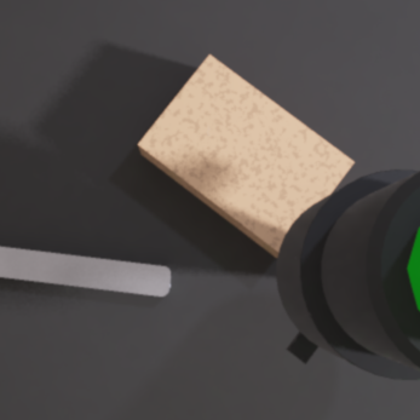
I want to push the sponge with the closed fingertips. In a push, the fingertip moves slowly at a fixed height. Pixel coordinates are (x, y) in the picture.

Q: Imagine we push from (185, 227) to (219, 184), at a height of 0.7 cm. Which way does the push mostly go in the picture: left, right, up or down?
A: up

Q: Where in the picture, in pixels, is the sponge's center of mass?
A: (243, 158)

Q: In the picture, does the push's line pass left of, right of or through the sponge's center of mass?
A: Through it

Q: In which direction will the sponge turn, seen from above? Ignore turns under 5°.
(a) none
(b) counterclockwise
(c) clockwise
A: a
